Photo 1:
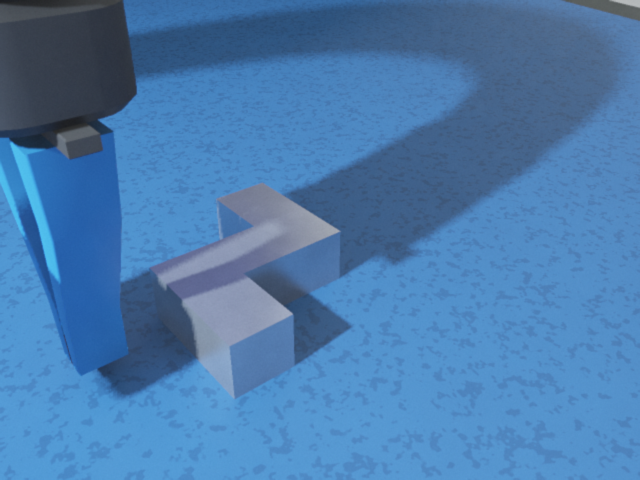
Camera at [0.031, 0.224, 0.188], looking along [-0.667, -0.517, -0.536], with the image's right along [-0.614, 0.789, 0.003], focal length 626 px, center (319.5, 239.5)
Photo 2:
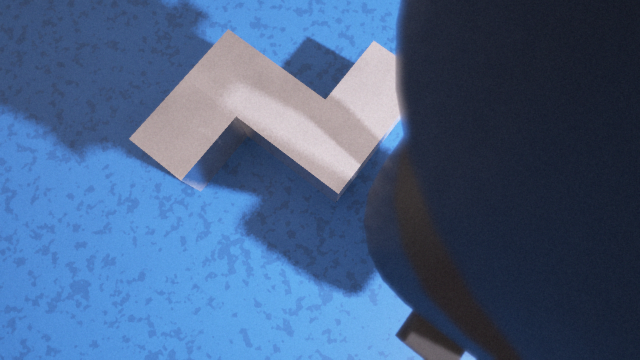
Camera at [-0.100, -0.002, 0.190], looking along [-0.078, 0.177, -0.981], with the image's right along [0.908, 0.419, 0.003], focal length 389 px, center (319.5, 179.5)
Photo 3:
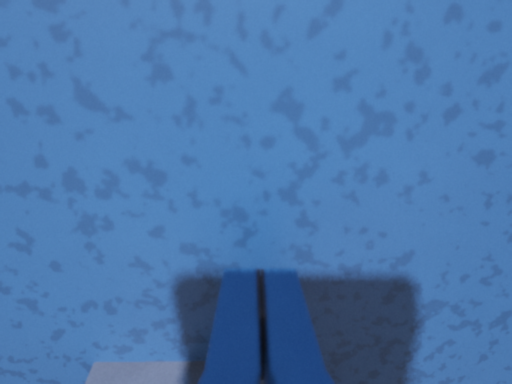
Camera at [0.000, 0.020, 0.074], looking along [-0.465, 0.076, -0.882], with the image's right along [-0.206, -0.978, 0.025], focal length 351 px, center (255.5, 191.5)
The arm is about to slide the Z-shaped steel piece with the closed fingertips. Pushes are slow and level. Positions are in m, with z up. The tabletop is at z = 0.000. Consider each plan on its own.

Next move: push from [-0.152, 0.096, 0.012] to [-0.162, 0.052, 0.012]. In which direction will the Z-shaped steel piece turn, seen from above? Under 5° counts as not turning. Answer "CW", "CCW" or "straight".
CCW

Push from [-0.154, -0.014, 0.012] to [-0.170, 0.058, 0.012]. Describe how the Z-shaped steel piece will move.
It slides, and turns clockwise by about 35° (seen from above).

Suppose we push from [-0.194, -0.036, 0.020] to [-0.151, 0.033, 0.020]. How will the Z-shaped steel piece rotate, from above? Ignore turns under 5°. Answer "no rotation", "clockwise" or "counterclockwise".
no rotation
